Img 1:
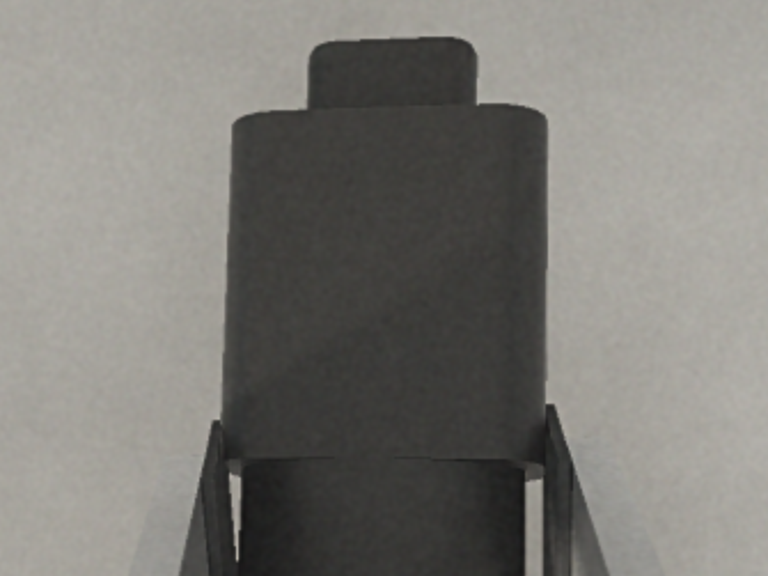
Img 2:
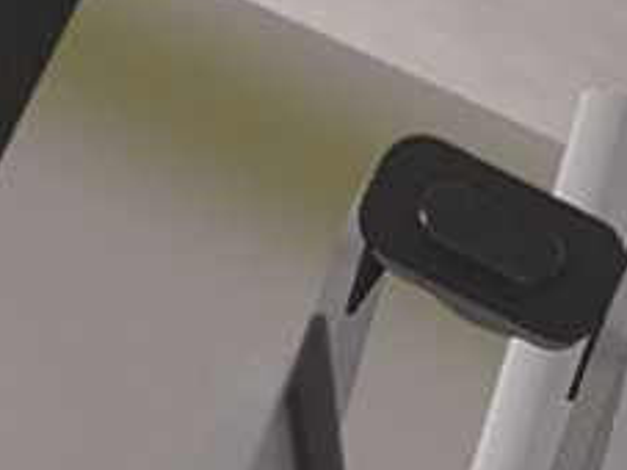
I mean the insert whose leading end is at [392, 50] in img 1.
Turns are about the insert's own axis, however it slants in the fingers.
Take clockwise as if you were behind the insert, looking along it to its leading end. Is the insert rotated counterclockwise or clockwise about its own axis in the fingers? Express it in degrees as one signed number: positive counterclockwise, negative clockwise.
+5.5
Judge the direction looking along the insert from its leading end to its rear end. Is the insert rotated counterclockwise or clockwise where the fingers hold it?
clockwise
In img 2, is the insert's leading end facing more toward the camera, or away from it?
toward
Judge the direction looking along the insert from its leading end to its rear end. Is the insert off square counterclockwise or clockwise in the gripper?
clockwise
